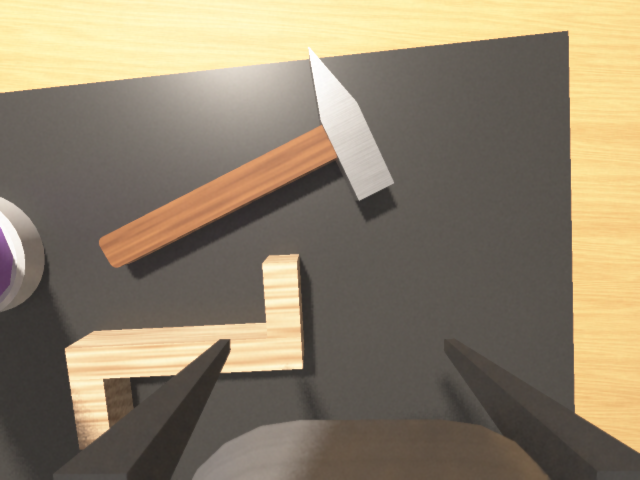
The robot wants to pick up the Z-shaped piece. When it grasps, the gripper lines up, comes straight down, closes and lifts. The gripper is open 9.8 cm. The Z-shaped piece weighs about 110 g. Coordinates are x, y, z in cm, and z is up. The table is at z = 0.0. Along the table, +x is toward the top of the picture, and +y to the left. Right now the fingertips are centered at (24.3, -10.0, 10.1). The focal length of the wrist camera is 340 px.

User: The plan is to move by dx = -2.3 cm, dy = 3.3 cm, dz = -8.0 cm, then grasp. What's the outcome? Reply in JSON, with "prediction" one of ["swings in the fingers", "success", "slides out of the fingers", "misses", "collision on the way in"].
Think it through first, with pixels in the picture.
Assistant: Open fingertips: (212, 327) and (352, 327)
Their height above the table: 2.1 cm
Way in: clear.
The fingers overlap it by 0.9 cm from their tips.
Width at the pads: 2.2 cm
Once gripped, the pads press on it head-on.
Weight: about 110 g
Center of mass: (192, 348), 7.0 cm horizontally from the middle of where it's gripped
The pads can hold that.
Answer: {"prediction": "success"}

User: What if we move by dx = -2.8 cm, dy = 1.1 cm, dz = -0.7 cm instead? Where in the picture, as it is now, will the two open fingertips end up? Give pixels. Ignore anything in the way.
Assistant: (213, 393) and (413, 393)

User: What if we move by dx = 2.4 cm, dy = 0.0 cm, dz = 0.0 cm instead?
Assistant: (228, 293) and (446, 293)

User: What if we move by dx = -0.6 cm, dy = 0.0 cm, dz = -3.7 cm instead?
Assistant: (247, 327) and (419, 327)

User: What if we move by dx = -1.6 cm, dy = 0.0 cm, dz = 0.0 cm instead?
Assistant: (231, 378) and (442, 378)

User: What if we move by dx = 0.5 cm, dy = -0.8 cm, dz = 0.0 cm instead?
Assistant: (248, 334) and (462, 334)

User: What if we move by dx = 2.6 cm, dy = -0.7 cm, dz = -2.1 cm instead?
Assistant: (252, 277) and (444, 277)

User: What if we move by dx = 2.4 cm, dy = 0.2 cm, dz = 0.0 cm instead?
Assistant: (224, 294) and (441, 294)
